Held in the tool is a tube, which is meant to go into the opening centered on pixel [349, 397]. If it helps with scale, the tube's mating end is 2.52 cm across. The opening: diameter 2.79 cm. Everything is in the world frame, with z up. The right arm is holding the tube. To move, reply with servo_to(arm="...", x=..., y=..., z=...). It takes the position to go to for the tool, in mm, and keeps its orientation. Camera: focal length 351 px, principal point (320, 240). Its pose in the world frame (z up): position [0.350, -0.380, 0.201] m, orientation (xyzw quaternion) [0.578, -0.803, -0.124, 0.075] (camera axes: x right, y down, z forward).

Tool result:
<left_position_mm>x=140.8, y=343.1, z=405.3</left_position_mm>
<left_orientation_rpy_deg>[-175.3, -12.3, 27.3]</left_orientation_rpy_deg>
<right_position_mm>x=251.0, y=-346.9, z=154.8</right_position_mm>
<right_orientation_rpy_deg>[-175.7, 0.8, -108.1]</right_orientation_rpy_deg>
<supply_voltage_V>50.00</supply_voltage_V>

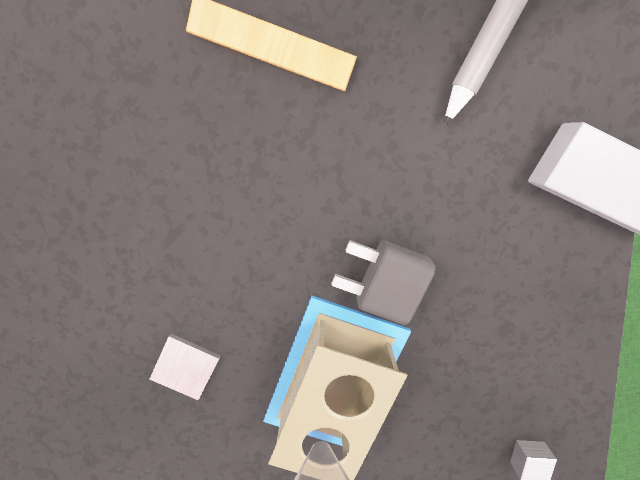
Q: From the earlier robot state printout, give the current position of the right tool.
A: x=251.0, y=-346.9, z=154.8
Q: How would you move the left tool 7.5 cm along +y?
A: servo_to(arm="left", x=140.8, y=418.1, z=405.3)
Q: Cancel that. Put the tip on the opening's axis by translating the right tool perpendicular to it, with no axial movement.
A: servo_to(arm="right", x=214.5, y=-349.7, z=154.8)
